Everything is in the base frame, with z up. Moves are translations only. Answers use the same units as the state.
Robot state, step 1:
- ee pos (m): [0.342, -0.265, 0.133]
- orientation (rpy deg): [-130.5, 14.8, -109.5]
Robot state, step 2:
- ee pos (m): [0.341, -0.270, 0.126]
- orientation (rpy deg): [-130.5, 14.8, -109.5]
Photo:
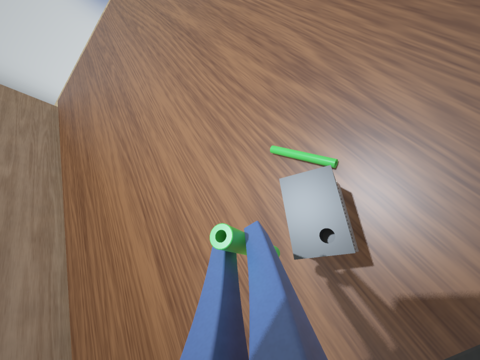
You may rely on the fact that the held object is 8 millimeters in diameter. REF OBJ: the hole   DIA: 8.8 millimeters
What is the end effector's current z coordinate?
0.126
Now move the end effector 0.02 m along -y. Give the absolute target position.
[0.341, -0.290, 0.126]
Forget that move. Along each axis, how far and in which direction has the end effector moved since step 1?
[-0.001, -0.005, -0.007]
